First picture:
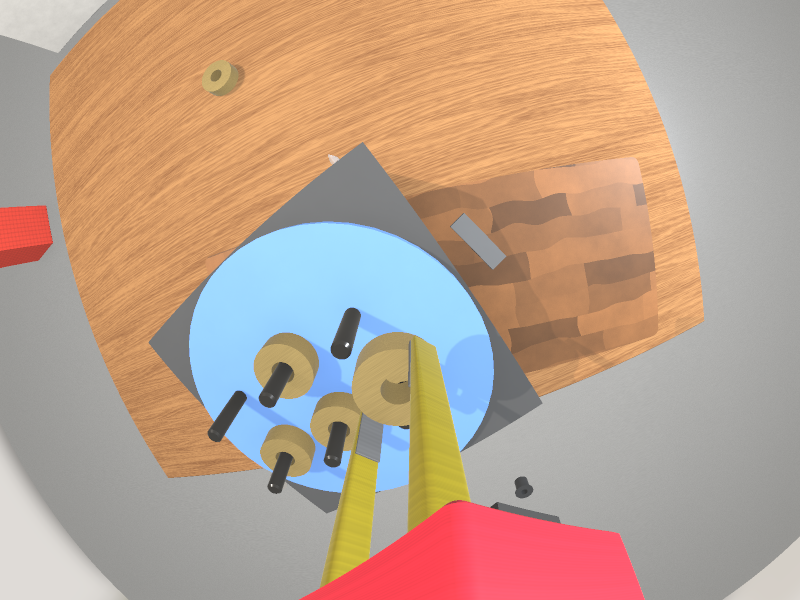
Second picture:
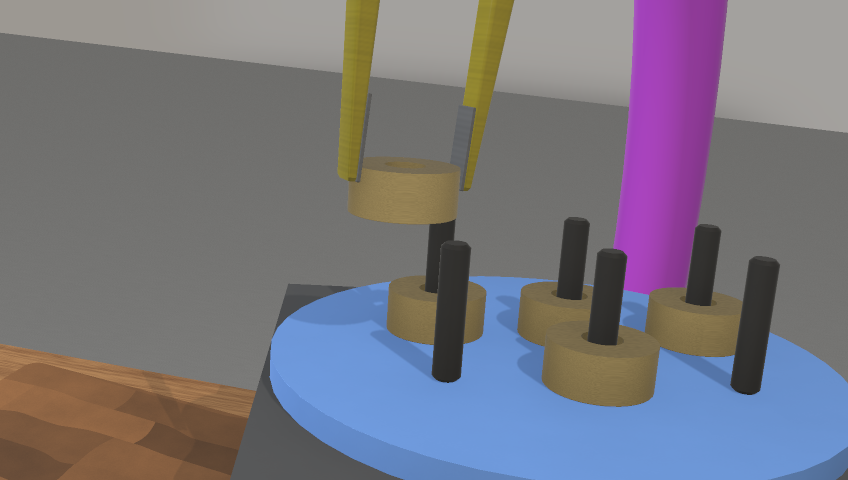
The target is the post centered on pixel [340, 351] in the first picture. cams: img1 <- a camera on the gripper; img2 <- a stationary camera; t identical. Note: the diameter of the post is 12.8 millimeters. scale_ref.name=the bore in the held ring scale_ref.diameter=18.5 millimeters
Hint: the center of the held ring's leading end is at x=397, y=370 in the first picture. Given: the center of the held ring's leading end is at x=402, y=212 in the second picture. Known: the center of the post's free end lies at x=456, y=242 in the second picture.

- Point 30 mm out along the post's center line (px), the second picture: x=461, y=171
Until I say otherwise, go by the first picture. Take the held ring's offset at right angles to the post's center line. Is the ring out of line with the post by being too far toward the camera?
No
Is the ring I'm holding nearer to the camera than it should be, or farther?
It's farther than it should be.
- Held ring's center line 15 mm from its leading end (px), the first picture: x=398, y=383
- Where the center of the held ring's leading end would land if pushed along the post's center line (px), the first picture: x=397, y=364
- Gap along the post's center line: 0.62 cm
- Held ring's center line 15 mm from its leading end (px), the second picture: x=404, y=179
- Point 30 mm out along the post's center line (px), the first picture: x=332, y=377
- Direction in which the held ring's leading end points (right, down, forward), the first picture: [-0.01, -0.32, 0.95]
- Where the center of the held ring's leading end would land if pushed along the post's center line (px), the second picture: x=401, y=226
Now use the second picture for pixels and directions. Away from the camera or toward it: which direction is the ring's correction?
Toward the camera.
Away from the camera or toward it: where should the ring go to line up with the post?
Toward it
